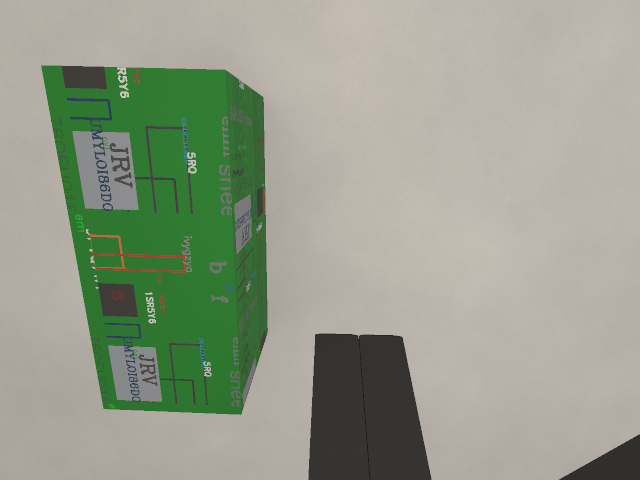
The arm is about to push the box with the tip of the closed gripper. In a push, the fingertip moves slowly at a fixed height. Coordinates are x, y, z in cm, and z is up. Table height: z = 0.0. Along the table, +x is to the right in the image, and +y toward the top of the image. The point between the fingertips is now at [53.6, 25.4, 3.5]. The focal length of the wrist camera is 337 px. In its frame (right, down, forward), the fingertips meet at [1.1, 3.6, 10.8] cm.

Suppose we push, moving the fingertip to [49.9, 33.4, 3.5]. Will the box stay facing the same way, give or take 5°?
No.

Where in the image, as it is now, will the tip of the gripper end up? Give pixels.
[220, 83]

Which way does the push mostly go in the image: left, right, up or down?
up

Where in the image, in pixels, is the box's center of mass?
[189, 240]

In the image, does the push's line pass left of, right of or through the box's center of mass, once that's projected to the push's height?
Right of it

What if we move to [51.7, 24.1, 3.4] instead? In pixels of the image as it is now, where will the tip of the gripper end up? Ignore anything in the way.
[298, 385]

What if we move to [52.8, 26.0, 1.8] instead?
[330, 309]
